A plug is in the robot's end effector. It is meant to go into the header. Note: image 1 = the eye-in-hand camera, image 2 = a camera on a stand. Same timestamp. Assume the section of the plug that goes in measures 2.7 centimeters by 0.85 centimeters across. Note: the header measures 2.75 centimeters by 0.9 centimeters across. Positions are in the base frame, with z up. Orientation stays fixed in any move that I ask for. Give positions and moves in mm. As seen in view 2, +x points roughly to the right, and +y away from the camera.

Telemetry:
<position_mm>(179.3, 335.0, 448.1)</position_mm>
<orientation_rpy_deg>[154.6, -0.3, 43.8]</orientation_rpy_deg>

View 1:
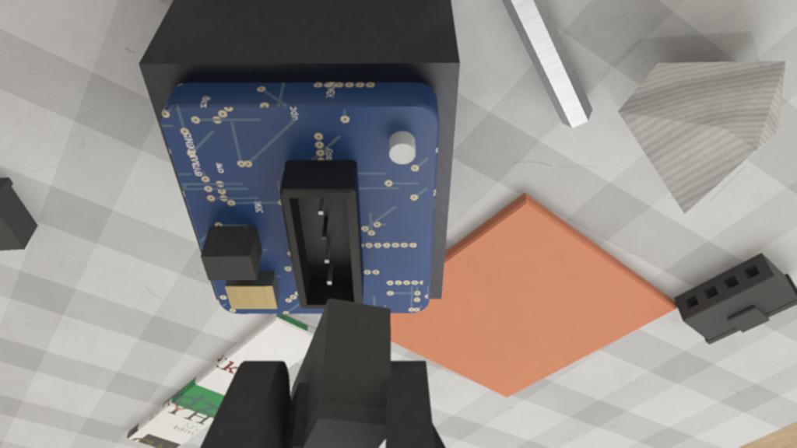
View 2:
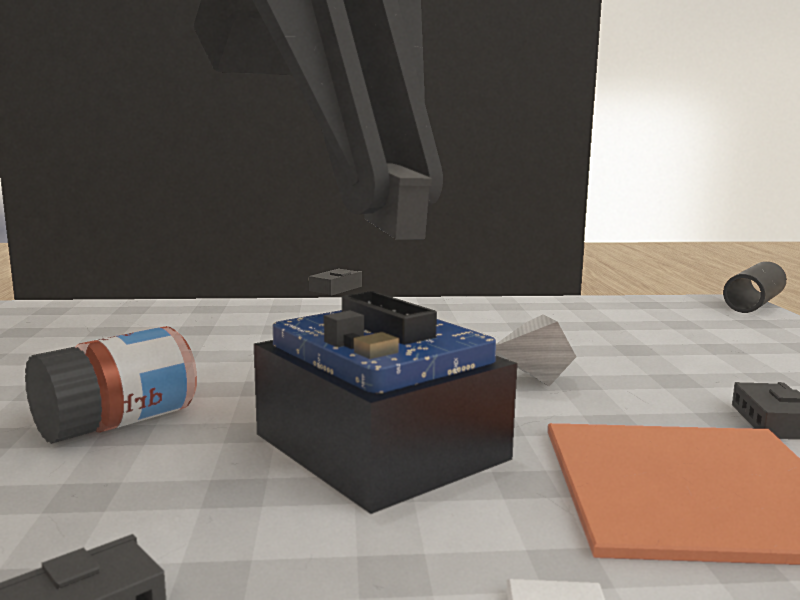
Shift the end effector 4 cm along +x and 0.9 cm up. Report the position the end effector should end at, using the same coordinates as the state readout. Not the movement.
(219.3, 335.0, 457.1)

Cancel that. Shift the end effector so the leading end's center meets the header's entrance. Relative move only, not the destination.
(-1.0, -4.0, -20.7)
